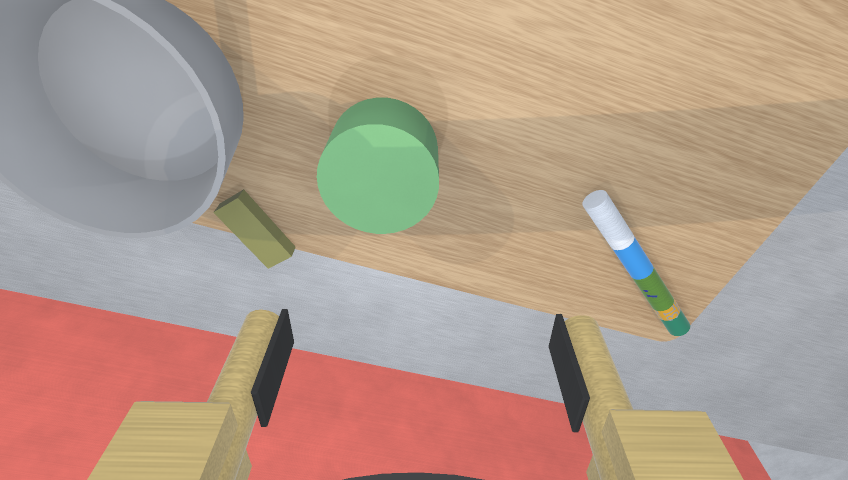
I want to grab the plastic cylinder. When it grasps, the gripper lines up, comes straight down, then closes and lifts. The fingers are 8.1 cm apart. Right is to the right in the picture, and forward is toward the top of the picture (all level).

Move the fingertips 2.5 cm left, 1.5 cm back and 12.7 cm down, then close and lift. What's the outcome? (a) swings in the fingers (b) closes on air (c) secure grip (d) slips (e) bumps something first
c

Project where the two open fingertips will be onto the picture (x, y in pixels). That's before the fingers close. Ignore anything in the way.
(306, 179) and (453, 182)

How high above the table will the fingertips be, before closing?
3.5 cm

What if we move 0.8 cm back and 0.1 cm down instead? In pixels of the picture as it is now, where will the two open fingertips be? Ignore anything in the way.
(295, 340) and (547, 344)

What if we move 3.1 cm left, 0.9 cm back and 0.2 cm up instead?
(198, 349) and (452, 353)
